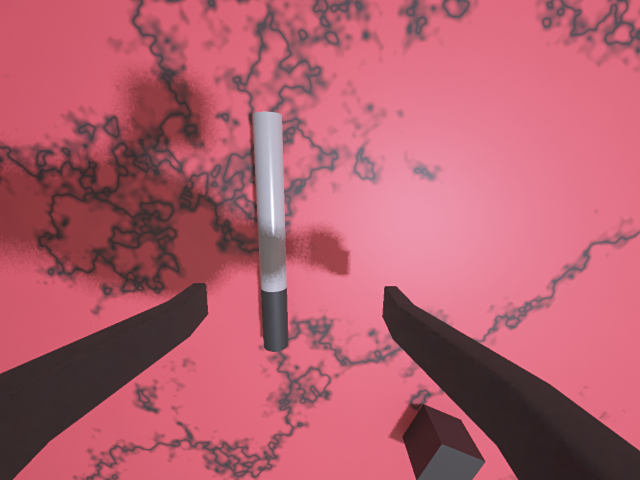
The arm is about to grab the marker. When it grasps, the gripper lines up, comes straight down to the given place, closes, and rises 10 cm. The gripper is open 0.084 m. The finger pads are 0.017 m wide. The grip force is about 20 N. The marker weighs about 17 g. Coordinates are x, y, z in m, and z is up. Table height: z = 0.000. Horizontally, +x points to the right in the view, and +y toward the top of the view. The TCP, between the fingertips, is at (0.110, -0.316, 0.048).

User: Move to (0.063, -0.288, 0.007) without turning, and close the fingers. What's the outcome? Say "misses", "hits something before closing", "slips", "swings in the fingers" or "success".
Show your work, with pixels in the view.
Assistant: Open fingertips: (150, 226) and (291, 229)
Their height above the table: 0.007 m
Way in: clear.
The fingers overlap it by 0.009 m from their tips.
Width at the pads: 0.015 m
Once gripped, the pads press on it head-on.
Weight: about 17 g
Center of mass: (272, 240), 0.007 m horizontally from the middle of where it's gripped
The pads can hold that.
Answer: success
